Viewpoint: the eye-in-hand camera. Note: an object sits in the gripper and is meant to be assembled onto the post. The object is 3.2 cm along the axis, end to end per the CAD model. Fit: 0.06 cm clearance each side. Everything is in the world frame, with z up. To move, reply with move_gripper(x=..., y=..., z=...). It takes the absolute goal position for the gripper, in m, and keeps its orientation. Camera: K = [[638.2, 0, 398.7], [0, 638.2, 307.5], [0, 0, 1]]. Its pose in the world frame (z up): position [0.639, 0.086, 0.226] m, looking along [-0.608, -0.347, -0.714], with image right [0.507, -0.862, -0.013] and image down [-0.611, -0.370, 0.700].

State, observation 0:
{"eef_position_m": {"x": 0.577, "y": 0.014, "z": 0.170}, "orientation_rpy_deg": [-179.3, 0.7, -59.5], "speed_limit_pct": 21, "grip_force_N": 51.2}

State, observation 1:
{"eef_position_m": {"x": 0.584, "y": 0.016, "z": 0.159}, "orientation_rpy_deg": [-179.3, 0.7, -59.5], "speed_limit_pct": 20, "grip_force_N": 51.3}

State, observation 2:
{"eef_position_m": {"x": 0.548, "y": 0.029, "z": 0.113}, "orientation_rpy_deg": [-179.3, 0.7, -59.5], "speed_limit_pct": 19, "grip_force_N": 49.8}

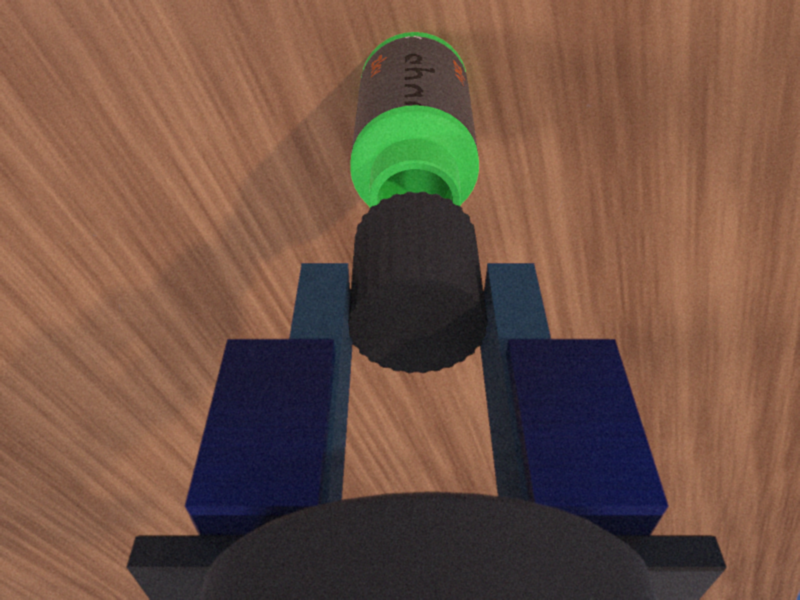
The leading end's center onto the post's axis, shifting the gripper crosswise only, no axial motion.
move_gripper(x=0.548, y=0.029, z=0.113)
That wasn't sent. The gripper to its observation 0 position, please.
move_gripper(x=0.577, y=0.014, z=0.170)
